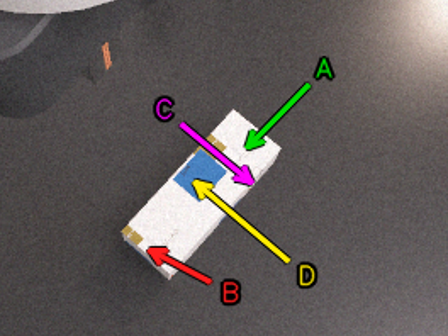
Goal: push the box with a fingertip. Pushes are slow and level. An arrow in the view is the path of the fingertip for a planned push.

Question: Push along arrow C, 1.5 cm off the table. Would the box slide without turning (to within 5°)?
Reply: No.
